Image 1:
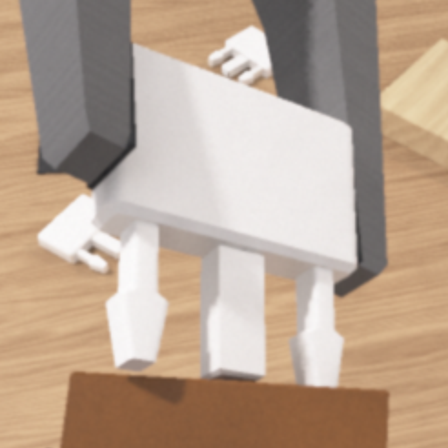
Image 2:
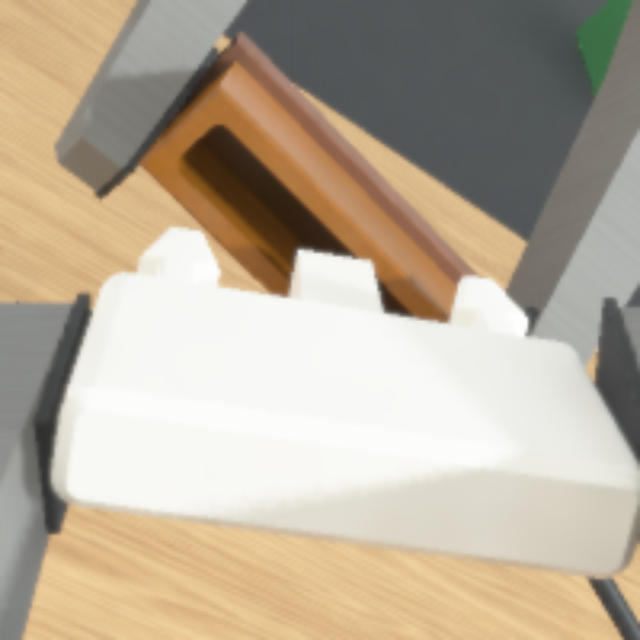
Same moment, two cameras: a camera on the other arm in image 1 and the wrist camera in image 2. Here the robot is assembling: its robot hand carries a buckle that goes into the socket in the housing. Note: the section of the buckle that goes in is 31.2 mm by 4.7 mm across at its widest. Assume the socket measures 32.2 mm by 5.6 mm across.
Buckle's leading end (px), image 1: (232,380)
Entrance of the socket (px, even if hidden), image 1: (230,390)
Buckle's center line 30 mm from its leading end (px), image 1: (232,154)
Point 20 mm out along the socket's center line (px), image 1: (244,235)
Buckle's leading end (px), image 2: (329,279)
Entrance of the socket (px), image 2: (330,277)
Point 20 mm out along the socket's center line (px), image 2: (326,351)
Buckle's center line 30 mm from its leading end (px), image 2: (349,432)
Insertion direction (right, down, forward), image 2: [-0.02, -0.23, 0.97]
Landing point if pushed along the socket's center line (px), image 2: (329,276)
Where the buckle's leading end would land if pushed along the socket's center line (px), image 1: (231,390)
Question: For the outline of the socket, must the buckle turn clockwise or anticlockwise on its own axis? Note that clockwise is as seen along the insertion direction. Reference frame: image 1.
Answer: Clockwise
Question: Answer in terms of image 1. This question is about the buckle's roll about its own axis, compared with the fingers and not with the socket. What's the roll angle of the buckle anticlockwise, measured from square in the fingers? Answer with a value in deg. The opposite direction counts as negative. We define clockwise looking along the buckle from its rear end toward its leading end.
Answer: -10
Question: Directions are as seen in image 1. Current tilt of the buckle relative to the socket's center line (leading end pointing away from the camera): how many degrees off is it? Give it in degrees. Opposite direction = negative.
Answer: -1
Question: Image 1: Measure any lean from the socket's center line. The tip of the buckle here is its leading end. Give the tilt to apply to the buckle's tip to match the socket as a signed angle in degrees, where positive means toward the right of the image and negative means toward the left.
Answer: -5°
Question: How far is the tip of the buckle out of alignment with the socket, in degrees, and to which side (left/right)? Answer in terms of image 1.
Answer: 5 degrees, right
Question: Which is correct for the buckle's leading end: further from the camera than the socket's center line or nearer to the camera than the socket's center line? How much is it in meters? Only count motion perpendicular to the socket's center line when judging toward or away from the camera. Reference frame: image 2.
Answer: Nearer, 0.0001 m
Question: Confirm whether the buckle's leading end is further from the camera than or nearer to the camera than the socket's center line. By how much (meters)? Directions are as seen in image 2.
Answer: Nearer, 0.0001 m
